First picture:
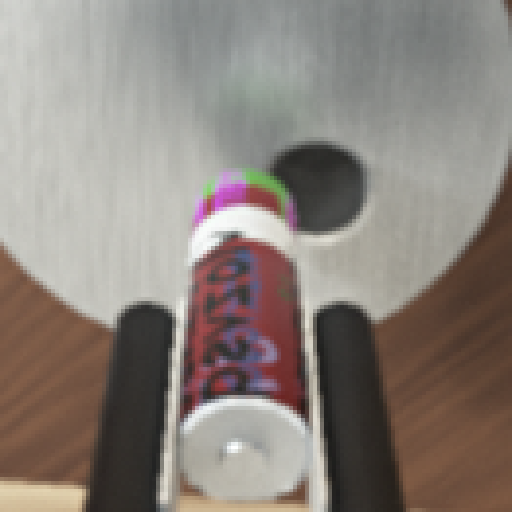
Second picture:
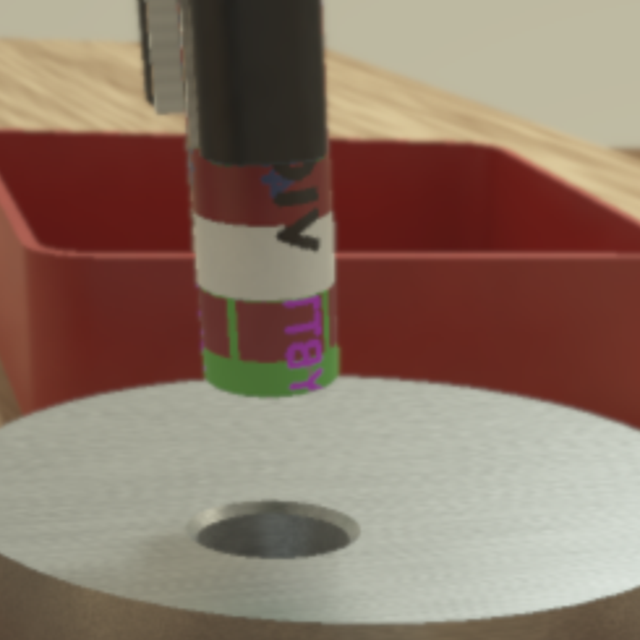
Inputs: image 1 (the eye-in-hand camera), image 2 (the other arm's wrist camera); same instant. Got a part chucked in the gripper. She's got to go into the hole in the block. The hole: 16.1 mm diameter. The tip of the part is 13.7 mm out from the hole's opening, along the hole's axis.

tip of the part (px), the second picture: [272, 376]
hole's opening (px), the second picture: [274, 528]
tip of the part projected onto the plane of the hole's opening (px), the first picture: [250, 174]
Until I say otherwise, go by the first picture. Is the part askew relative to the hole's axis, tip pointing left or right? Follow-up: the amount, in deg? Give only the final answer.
left, 4.1 degrees
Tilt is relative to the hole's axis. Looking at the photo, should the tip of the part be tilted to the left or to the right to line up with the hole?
To the right.
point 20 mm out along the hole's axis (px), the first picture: [316, 252]
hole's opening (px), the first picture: [317, 193]
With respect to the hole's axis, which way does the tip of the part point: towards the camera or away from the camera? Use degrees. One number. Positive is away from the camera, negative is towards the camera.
-4.0
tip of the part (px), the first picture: [244, 212]
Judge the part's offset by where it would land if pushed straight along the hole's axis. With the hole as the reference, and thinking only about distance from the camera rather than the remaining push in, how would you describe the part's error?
Closer to the camera than the target
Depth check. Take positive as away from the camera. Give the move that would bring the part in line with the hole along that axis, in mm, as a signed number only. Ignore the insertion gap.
+2.2
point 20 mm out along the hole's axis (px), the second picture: [274, 346]
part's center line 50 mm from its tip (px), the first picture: [244, 454]
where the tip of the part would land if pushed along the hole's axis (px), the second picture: [272, 495]
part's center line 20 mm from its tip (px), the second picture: [261, 196]
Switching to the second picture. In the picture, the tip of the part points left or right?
right
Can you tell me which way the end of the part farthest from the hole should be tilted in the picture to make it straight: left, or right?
Right
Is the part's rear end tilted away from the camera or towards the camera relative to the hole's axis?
towards
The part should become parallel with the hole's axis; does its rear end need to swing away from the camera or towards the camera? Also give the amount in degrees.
away, 4.8 degrees
